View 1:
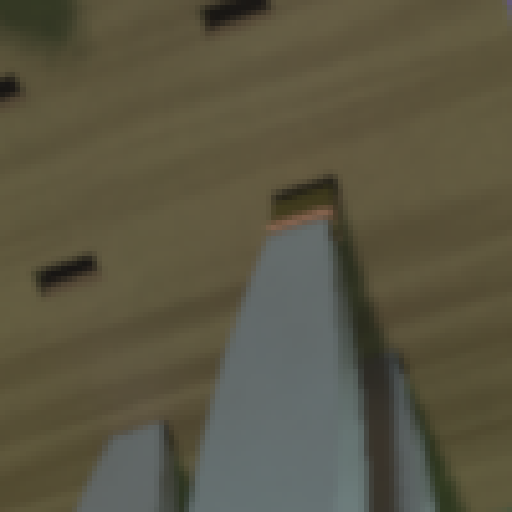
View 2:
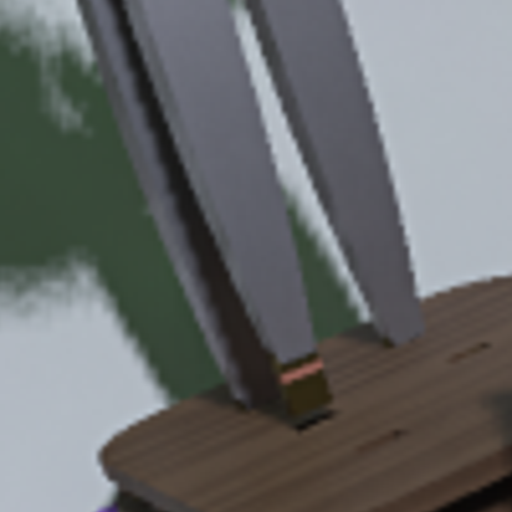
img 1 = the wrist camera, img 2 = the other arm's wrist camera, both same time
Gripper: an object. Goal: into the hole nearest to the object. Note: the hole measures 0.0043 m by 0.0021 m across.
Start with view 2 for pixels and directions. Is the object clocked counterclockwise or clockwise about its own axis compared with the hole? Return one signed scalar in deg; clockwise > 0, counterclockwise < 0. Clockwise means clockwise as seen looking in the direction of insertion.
0
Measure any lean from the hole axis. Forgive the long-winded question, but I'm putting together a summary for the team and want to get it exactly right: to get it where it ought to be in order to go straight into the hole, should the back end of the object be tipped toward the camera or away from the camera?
Toward
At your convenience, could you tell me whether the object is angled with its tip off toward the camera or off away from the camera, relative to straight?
Toward
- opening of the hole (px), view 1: (307,198)
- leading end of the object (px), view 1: (306,205)
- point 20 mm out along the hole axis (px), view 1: (294,341)
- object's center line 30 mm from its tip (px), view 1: (282,477)
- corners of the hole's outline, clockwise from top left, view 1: (269,194), (334,174), (345,203), (280,223)
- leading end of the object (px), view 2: (311,409)
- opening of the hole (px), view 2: (315,421)
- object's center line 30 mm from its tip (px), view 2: (204,87)
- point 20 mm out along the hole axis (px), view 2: (243,208)
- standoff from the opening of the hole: 1.1 mm
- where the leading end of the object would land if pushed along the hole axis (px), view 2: (315,421)
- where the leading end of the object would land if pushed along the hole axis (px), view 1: (307,197)
